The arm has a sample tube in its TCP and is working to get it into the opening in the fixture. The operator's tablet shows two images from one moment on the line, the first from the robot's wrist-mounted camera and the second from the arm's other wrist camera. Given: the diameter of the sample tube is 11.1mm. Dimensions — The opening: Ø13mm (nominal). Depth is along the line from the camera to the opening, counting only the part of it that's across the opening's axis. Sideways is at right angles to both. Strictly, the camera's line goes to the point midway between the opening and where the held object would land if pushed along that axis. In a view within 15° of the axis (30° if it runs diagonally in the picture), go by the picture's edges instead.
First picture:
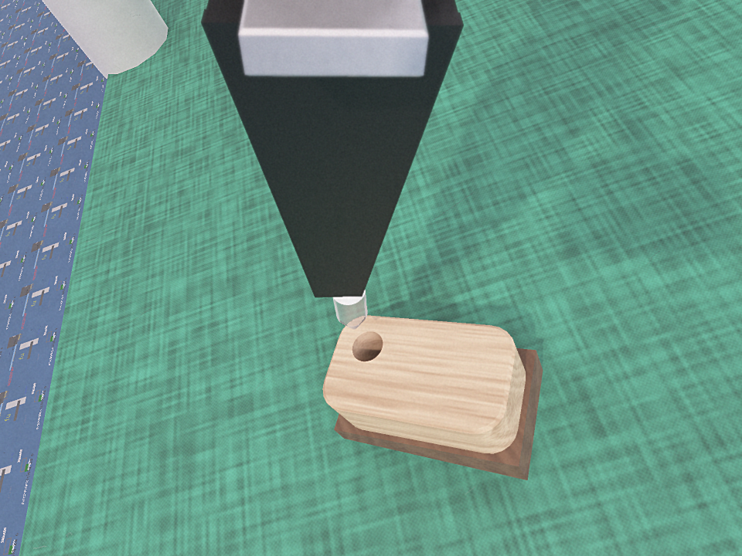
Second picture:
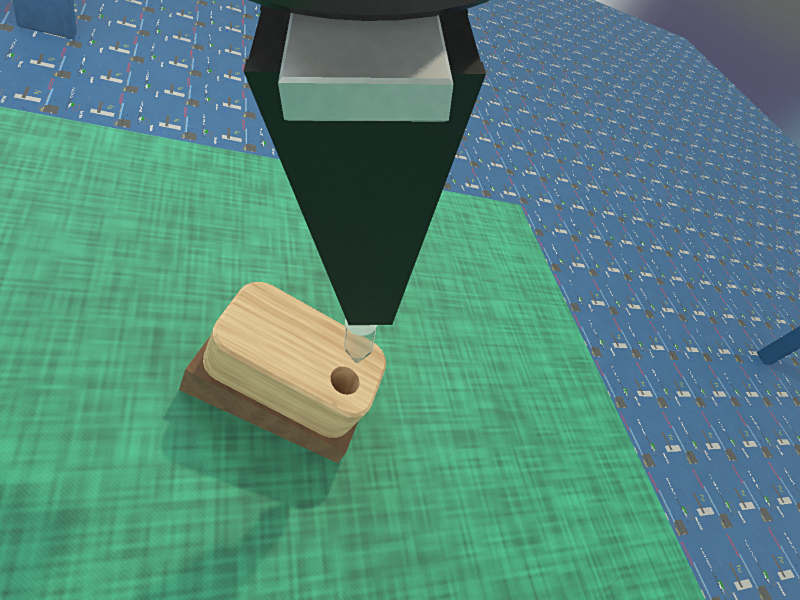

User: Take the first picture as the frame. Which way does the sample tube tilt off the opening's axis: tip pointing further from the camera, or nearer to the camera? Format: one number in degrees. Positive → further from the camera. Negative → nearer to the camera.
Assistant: +13
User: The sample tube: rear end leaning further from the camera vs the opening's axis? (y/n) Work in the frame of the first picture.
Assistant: no
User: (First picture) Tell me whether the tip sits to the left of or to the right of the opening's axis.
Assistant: right
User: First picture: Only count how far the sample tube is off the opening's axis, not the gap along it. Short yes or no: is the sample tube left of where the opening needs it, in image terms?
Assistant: No
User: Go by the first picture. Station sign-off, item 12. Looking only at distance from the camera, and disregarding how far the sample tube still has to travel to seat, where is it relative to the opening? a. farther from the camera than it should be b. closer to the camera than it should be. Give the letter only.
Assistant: b
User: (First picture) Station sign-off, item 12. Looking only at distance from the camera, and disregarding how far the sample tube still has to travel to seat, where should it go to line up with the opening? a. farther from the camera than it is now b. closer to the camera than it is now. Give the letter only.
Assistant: a
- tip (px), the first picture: [353, 326]
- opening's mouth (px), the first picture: [367, 346]
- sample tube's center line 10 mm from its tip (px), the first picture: [351, 312]
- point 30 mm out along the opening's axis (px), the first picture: [334, 308]
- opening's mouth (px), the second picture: [345, 380]
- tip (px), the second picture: [357, 360]
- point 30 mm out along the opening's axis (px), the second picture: [374, 344]
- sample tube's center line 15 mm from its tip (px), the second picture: [359, 338]
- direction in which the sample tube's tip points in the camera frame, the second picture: [-0.12, 0.63, 0.76]
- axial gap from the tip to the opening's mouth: 16.7 mm
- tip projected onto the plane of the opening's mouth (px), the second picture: [341, 379]
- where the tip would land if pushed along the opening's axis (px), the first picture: [370, 346]
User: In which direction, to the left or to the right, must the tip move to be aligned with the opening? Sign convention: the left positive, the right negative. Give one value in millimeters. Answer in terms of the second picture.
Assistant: -1.3
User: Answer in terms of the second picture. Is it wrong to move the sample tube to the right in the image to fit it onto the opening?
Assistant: No
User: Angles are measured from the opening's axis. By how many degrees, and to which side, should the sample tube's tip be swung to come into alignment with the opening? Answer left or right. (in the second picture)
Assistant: 17 degrees, left
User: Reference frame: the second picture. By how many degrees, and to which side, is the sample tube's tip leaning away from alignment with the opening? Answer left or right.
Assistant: 17 degrees, right
